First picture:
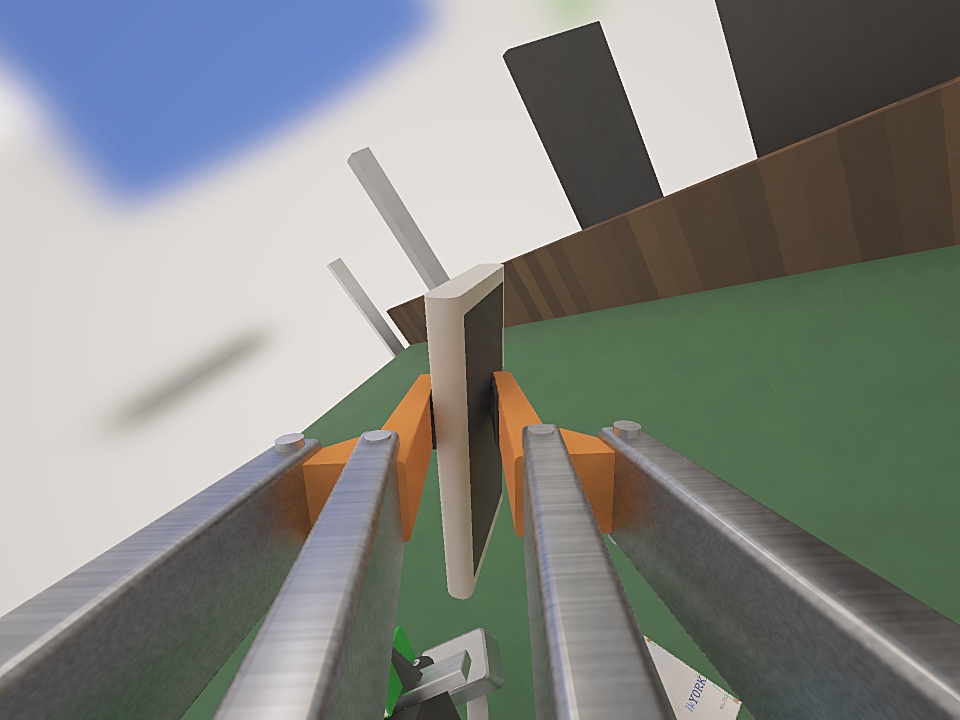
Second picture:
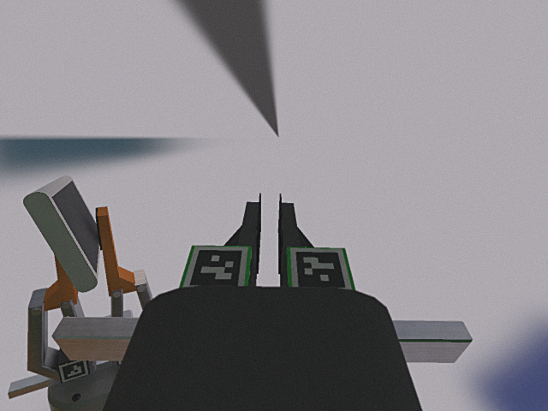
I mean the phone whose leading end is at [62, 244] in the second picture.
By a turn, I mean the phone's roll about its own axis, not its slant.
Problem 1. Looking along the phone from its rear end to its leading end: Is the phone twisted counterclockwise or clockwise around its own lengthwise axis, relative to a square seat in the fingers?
clockwise
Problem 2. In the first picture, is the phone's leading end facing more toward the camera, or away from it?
away
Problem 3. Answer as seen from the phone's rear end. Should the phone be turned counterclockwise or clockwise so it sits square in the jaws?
counterclockwise
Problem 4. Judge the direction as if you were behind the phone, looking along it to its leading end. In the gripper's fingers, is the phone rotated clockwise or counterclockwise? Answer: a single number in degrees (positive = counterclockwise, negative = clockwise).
-18
